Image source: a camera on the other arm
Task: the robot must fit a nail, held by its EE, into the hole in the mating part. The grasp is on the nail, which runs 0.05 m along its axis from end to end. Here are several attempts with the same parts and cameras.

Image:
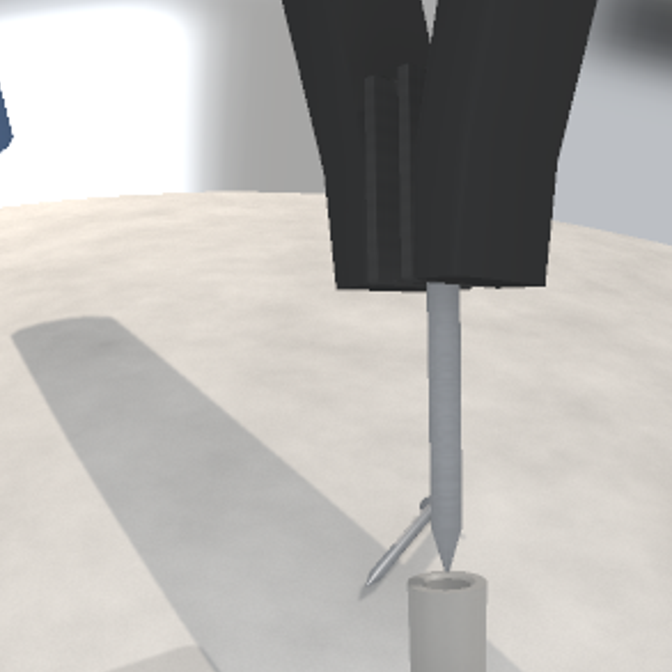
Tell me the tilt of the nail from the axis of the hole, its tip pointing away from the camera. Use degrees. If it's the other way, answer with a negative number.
0
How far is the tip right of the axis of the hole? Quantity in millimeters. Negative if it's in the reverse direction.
0.0
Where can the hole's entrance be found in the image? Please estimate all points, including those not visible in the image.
(447, 581)
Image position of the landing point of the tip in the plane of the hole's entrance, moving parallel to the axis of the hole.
(447, 581)

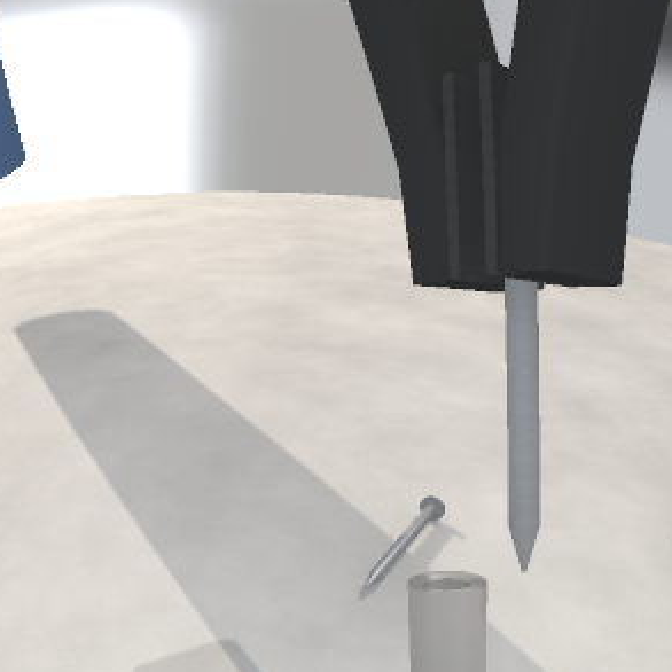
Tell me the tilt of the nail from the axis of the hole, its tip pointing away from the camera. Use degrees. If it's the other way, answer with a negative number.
-2
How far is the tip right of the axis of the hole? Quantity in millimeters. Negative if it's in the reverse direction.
10.0
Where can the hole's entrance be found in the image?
(447, 581)
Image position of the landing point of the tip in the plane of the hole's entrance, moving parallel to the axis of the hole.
(523, 583)

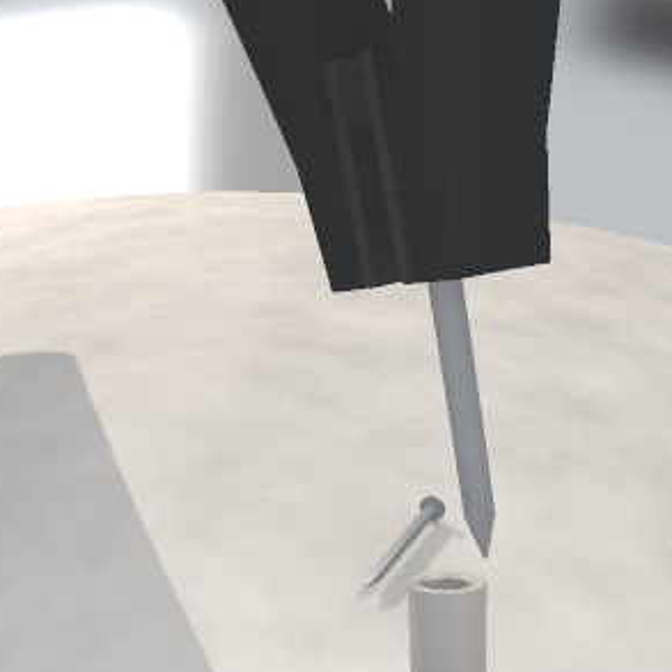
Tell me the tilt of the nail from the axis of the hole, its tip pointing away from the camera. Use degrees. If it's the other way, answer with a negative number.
9
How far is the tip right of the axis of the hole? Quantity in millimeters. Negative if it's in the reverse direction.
5.0
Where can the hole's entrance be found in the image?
(447, 581)
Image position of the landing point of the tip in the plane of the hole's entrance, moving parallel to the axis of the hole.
(485, 579)

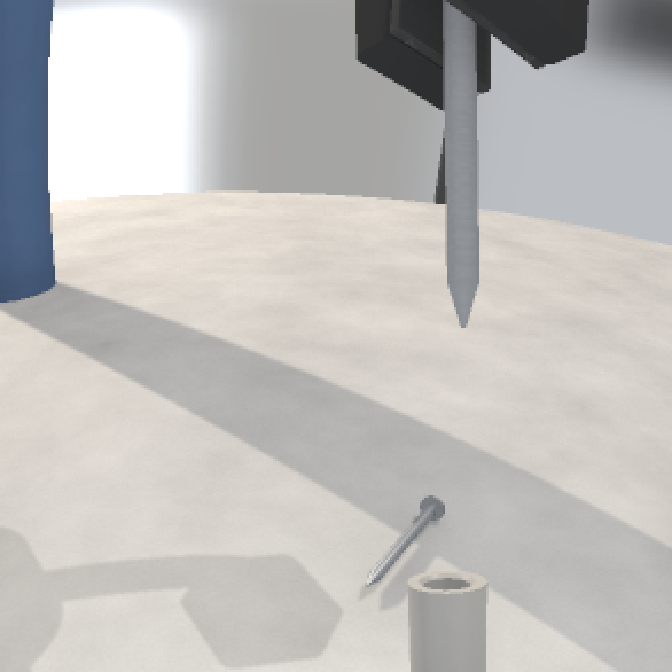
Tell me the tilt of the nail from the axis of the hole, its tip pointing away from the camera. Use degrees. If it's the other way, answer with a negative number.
0
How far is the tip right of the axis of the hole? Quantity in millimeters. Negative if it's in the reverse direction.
2.4
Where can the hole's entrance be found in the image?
(447, 581)
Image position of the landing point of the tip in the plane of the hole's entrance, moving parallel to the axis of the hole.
(465, 575)

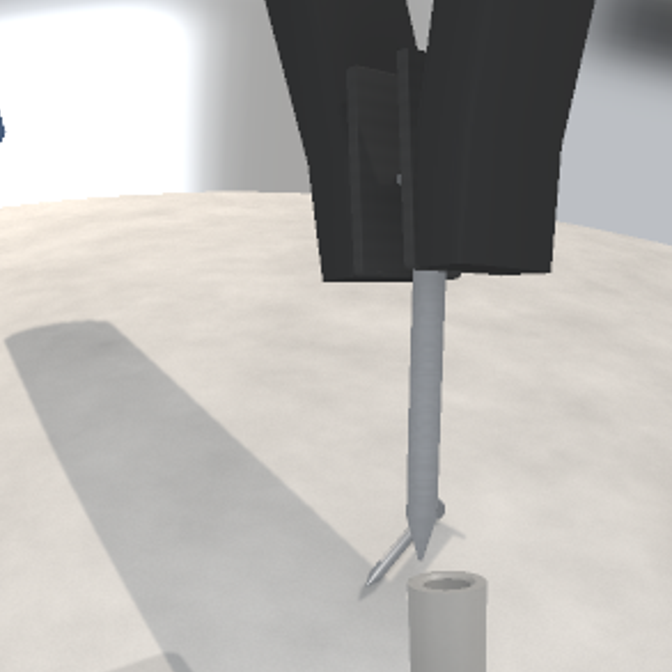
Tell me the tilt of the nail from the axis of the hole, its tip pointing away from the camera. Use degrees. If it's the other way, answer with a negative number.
2
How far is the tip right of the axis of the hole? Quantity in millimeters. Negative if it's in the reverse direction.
-3.5
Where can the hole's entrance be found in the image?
(447, 581)
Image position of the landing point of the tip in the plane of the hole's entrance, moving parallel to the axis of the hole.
(420, 579)

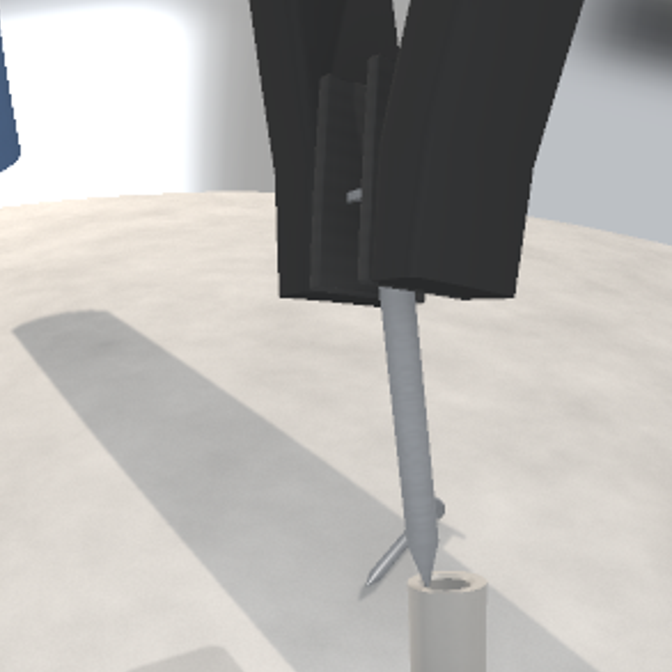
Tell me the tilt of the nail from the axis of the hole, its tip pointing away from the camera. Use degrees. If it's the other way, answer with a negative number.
5
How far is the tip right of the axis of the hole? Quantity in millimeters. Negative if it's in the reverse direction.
-2.6
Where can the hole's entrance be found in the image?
(447, 581)
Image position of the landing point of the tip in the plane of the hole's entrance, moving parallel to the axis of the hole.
(427, 587)
